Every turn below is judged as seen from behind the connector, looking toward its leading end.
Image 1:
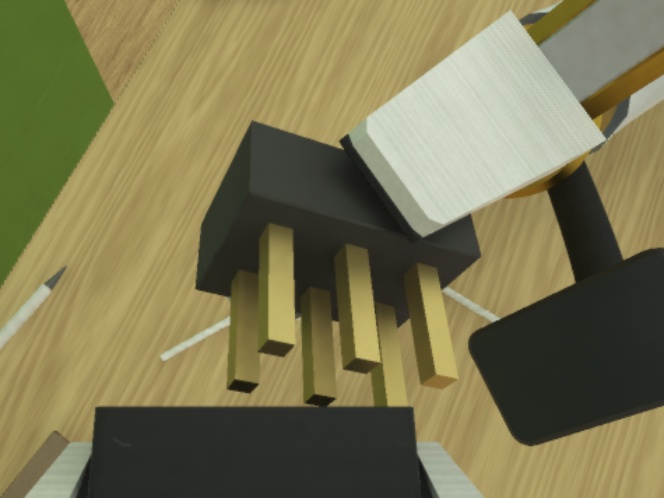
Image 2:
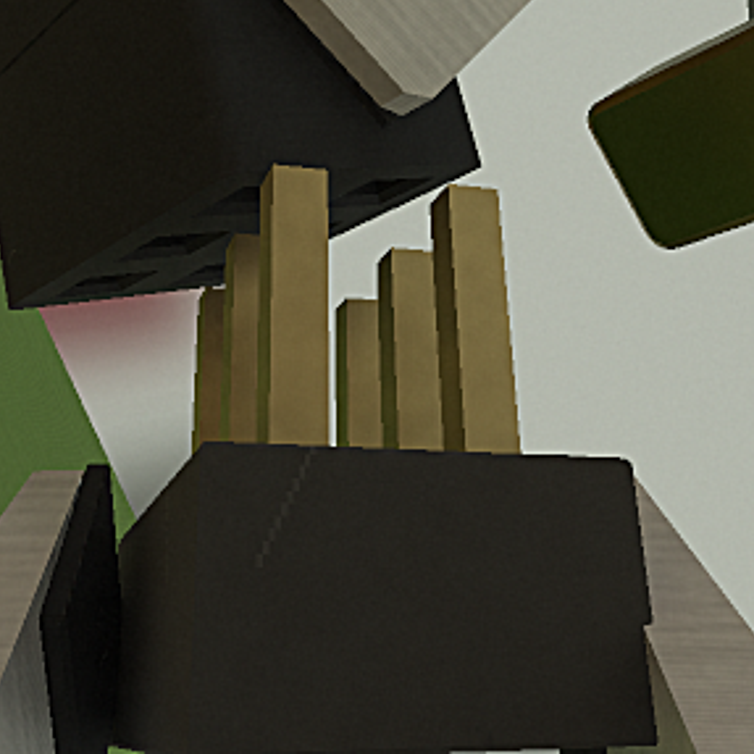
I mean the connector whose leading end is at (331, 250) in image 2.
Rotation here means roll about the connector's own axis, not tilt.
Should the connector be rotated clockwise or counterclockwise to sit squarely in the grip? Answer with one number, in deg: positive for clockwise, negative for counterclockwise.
-16
